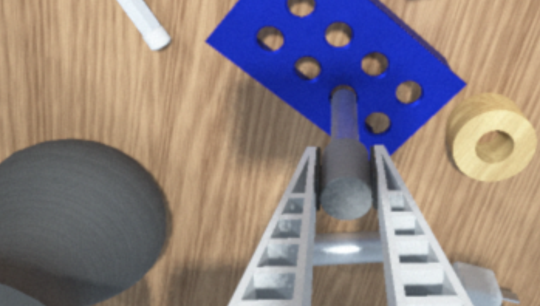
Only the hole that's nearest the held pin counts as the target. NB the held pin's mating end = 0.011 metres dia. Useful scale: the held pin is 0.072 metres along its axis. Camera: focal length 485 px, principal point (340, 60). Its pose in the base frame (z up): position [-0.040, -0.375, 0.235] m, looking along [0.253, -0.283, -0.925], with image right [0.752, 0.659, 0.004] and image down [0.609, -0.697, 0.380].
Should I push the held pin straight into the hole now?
Yes. It's lined up and straight, so slide it straight in.
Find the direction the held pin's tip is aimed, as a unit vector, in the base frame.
[0.00, 0.00, -1.00]
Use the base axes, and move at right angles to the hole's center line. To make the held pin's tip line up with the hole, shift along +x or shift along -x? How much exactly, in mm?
0.2 mm -x
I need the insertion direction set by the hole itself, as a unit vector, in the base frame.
[0.00, 0.00, -1.00]
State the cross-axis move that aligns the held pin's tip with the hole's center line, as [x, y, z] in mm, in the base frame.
[-0.2, -0.3, 0.0]
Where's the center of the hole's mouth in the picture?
(343, 97)
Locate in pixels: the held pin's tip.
(344, 99)
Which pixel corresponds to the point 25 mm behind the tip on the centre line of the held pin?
(344, 127)
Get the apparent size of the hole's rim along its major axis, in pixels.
25
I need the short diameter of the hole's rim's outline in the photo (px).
23
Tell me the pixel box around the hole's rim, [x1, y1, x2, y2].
[330, 86, 355, 109]
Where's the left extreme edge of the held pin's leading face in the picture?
(332, 100)
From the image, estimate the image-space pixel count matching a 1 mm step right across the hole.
2.1
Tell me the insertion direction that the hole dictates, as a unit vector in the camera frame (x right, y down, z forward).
[0.00, -0.38, 0.93]
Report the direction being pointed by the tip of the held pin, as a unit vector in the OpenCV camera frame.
[0.00, -0.38, 0.93]
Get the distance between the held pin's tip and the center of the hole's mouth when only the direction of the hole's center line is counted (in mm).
2.3
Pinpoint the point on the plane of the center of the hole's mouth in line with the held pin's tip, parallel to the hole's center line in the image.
(344, 97)
